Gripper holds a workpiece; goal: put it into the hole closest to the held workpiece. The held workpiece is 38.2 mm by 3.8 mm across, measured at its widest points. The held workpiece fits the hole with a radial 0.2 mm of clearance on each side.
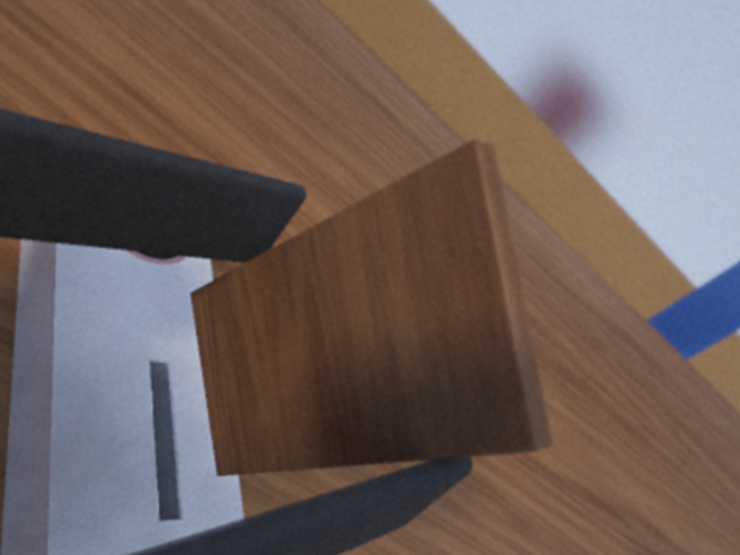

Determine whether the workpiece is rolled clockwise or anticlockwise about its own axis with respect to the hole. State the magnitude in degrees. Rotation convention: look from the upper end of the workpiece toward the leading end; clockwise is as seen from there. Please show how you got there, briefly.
Across its leading end, its midline runs from [198, 292] to [225, 474]
Matched to the hole, that would run from [218, 295] to [205, 477]
So it's rolled about 12° anticlockwise
=> Anticlockwise, 12°
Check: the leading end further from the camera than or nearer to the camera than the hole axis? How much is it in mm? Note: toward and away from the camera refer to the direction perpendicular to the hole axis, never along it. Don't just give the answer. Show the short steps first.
Leading end at [212, 382], hole at [164, 434]
Gap along the axis ≈ 21.4 mm
Pushed straight in, it lands at [168, 428]
Its miss has a component of 7.3 px further from the camera
Scale that way ≈ 4.1 px/mm
Offset = 7.3 / 4.1 = 1.8 mm
=> Further, 1.8 mm
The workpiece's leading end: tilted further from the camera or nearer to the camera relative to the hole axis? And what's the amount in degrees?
Further, 16°
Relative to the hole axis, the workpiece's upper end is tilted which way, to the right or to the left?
Right
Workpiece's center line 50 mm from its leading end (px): [365, 336]
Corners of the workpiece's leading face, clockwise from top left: [189, 292], [207, 292], [234, 472], [216, 476]
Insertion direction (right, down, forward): [-0.69, 0.53, 0.50]
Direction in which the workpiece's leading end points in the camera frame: [-0.75, 0.20, 0.63]
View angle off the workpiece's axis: 26°
